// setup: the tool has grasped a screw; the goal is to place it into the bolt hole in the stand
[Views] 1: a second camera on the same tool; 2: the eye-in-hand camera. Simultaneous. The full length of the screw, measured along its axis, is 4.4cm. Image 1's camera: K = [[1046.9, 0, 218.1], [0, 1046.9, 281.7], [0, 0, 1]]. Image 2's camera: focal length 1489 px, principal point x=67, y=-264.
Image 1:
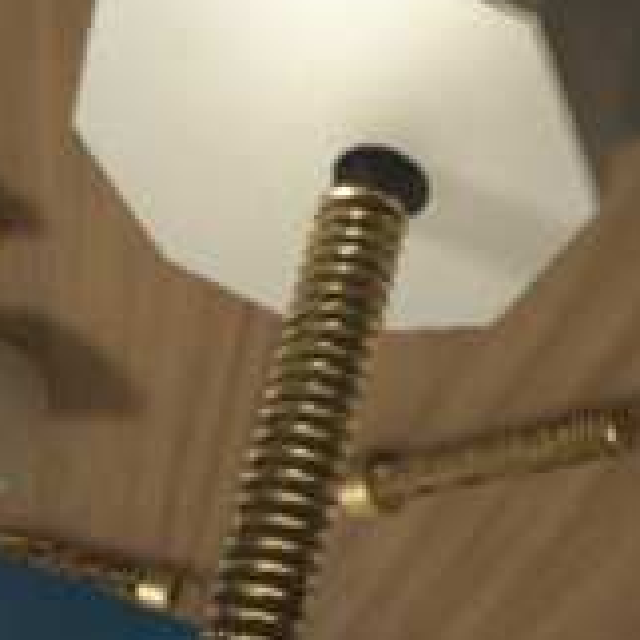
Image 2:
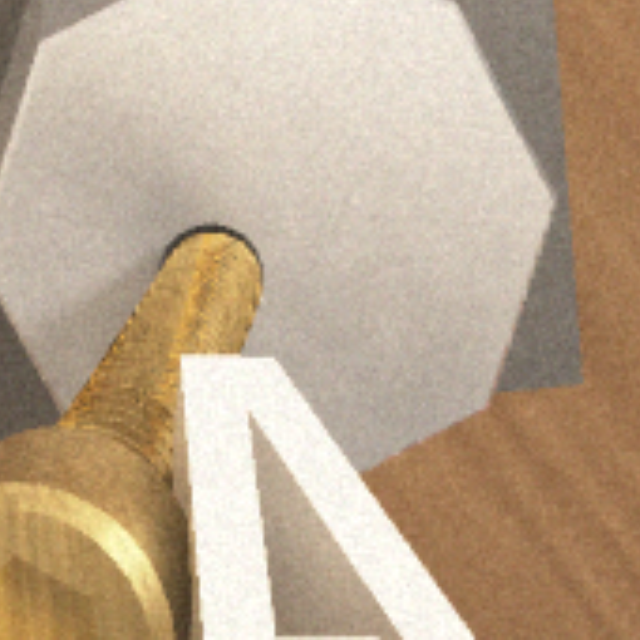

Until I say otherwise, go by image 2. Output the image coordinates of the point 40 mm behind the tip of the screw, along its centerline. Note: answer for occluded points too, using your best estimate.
x=56, y=586

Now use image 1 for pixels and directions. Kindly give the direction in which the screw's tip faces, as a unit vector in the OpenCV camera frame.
[0.28, -0.88, 0.38]

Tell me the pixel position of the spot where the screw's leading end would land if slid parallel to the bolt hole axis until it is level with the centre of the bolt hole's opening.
x=372, y=187

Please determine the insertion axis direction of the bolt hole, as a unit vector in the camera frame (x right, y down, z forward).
[0.35, -0.72, 0.60]

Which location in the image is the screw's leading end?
x=364, y=207

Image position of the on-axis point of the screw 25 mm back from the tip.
x=260, y=601

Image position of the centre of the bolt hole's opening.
x=379, y=184

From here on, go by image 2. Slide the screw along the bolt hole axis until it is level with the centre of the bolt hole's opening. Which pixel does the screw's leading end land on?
x=211, y=267

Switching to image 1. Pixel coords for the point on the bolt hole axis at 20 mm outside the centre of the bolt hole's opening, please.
x=282, y=437

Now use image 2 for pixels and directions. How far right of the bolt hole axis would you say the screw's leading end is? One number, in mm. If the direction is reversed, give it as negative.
+0.2

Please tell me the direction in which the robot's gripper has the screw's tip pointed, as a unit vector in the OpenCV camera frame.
[0.23, 0.10, 0.97]

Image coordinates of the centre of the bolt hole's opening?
x=210, y=276

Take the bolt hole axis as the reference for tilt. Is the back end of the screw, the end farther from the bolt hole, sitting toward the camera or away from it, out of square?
Toward the camera

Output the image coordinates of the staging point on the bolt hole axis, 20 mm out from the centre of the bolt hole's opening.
x=252, y=454

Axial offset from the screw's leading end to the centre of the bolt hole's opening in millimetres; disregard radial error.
2.0 mm

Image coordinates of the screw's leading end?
x=214, y=281

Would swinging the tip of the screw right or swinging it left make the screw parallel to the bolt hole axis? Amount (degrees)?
left, 11°

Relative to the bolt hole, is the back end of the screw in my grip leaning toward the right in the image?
No

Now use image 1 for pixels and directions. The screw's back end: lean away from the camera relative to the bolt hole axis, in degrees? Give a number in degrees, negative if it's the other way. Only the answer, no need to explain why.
+15

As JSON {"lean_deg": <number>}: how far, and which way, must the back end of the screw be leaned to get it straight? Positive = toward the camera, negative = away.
{"lean_deg": 15}

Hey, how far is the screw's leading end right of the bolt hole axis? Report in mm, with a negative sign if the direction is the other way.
-0.4

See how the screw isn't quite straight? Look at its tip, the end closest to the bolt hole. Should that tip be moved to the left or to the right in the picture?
Right
